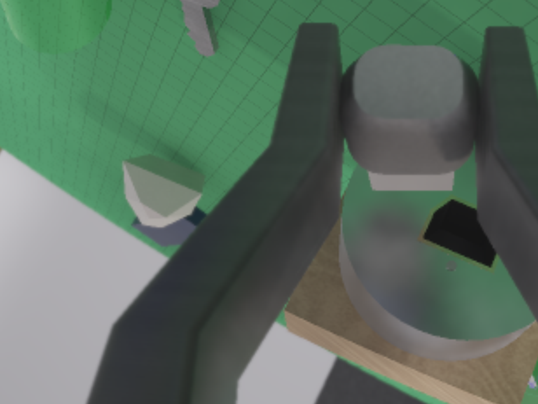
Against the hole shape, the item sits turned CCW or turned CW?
CCW
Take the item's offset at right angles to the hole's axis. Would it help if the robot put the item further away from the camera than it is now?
No
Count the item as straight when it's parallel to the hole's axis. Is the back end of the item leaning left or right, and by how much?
Left, 4.4°
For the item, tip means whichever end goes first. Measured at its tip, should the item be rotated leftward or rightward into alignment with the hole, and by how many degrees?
Leftward, 4.4°
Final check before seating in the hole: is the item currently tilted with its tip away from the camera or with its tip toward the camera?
It is tilted with its tip 9.2° away from the camera.
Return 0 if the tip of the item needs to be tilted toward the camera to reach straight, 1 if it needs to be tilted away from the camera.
0
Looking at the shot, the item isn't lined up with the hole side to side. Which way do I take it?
Right
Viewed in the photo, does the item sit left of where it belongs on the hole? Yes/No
Yes
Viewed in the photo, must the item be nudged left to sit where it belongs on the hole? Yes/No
No
